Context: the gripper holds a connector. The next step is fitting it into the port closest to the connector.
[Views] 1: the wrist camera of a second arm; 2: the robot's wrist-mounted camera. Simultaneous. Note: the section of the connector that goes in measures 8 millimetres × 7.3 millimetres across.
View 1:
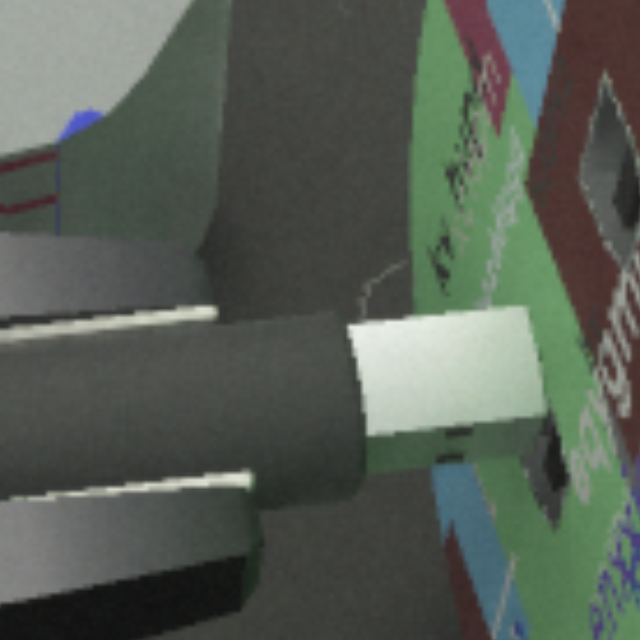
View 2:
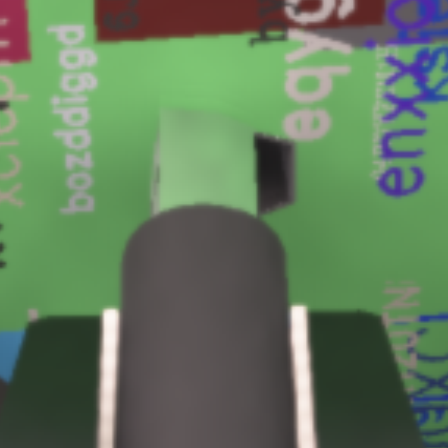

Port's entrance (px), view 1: (543, 452)
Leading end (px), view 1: (530, 384)
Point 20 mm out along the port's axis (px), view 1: (245, 508)
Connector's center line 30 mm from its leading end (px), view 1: (70, 438)
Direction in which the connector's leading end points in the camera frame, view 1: [0.99, -0.12, 0.09]
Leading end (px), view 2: (202, 148)
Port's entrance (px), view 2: (241, 176)
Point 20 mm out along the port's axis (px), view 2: (270, 368)
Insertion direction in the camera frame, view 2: [-0.10, -0.56, 0.82]
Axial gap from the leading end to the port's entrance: 0.4 mm
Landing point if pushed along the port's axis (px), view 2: (201, 145)
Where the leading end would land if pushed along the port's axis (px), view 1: (536, 383)

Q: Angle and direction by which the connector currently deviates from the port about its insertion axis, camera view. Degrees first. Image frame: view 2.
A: 7° clockwise

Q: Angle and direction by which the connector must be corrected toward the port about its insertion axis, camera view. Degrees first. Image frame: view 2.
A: 7° counterclockwise

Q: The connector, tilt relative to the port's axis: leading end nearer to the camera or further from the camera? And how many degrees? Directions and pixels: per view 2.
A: Further, 1°

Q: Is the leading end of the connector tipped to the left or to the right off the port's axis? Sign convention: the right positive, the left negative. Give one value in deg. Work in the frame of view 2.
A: 4

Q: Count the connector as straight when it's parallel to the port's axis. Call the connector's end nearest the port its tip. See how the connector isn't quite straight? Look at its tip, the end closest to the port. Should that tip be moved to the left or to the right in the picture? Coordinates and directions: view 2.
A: Left

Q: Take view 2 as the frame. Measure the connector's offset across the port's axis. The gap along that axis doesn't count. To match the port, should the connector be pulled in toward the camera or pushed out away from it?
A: Pushed out

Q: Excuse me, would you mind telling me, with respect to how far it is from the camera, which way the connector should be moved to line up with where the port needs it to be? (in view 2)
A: Farther from the camera
